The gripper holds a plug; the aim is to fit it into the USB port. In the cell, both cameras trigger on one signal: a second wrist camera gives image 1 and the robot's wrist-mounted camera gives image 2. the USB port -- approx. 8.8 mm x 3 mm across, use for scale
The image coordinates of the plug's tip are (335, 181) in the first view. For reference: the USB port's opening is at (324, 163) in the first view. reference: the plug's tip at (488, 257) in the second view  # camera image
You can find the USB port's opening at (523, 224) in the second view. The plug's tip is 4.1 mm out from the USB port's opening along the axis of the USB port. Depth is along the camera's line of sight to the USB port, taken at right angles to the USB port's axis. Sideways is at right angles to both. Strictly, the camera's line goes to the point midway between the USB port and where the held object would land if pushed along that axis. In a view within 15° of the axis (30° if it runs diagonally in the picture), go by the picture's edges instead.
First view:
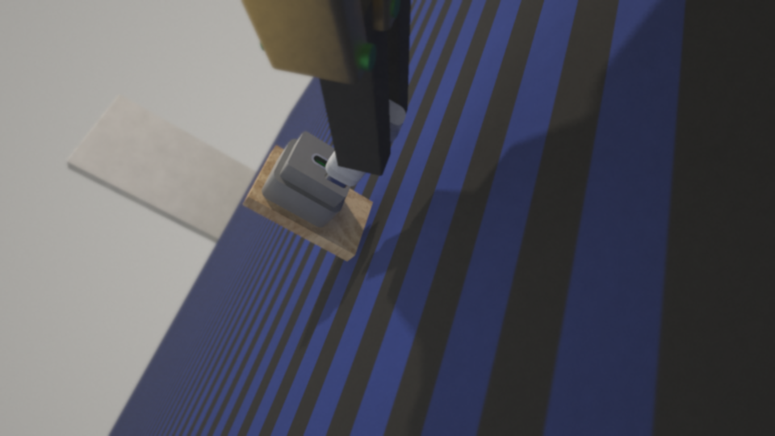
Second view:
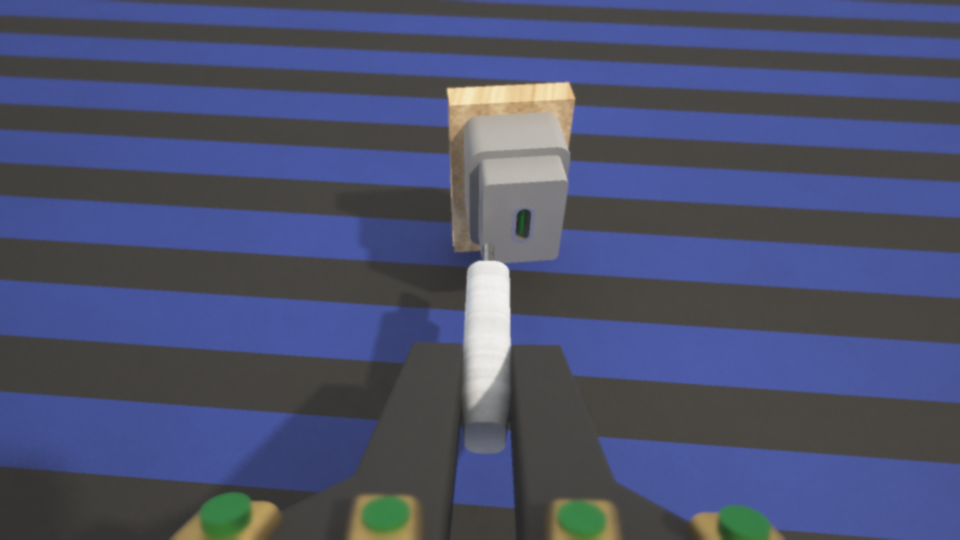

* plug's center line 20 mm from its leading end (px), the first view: (357, 152)
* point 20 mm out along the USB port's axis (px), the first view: (351, 131)
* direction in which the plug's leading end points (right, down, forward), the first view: [-0.41, 0.37, 0.83]
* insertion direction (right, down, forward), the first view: [-0.52, 0.43, 0.74]
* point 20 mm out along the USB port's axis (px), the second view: (539, 298)
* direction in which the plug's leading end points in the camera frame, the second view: [0.02, -0.68, 0.73]
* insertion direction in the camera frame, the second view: [-0.11, -0.73, 0.67]
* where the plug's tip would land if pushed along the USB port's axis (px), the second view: (486, 243)
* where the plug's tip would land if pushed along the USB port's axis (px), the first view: (330, 186)
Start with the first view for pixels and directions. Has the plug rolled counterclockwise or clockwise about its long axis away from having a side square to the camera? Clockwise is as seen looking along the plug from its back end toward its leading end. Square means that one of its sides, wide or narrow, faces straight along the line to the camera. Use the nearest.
counterclockwise
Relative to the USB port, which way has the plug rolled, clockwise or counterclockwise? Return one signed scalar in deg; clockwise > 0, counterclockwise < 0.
0.0
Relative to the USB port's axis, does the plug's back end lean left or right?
left
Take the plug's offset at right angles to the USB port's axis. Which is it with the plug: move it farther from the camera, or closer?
Move it farther from the camera, 6 mm.
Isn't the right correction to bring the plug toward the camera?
No
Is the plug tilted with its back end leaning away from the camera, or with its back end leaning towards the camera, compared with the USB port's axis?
towards
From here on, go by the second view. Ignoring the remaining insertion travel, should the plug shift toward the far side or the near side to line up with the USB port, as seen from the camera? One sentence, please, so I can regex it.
It should shift toward the near side.
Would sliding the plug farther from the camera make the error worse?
Yes
